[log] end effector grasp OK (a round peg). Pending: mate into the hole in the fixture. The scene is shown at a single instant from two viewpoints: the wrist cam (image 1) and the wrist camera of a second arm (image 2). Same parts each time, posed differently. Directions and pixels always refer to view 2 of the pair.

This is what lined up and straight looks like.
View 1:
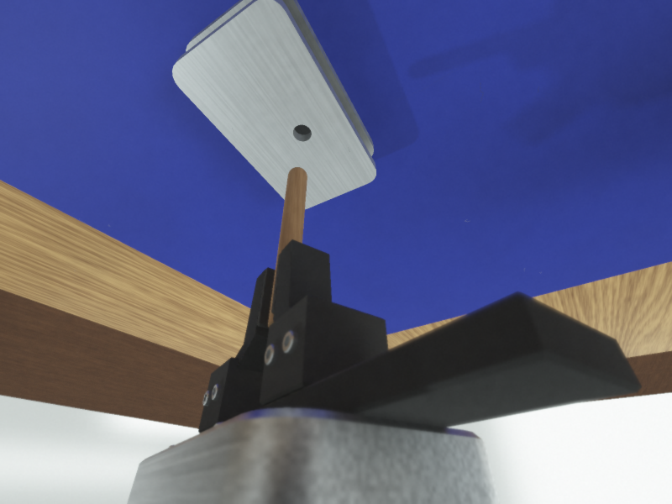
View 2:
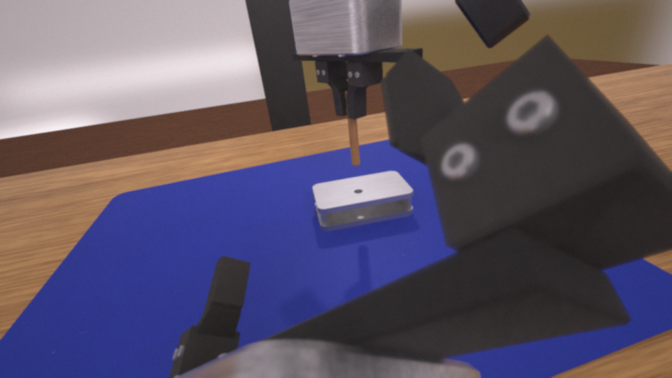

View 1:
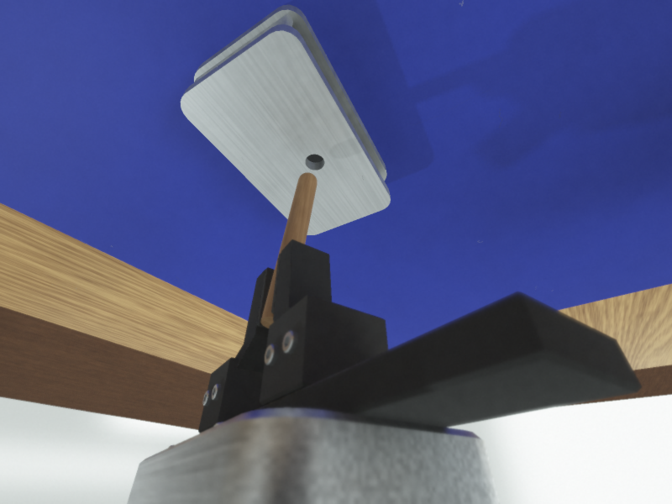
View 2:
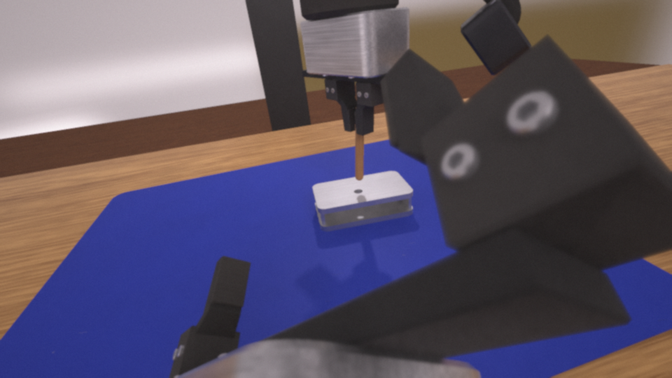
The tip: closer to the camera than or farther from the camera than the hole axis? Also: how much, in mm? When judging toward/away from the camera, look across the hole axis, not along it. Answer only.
1.4 mm farther
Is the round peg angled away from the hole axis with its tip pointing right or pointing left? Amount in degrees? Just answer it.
5° left

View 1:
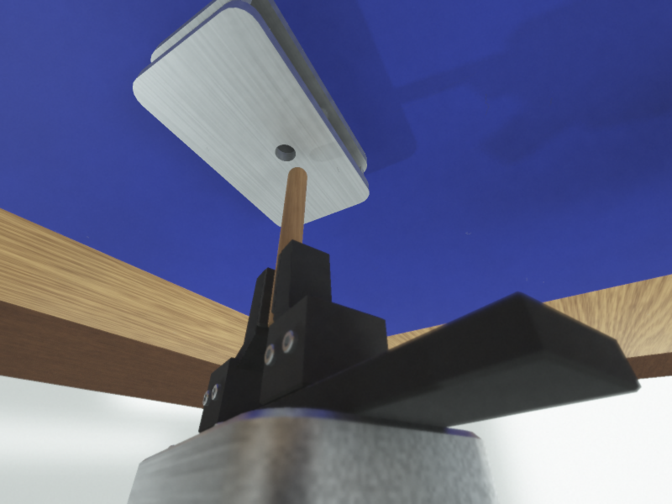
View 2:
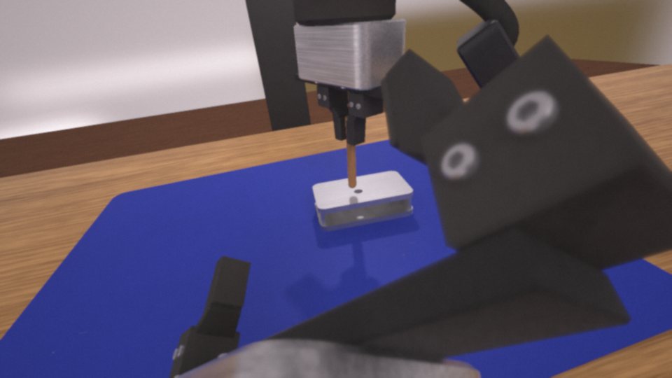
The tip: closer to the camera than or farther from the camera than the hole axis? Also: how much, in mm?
3.8 mm closer
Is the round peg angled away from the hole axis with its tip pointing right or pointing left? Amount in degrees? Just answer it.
3° left
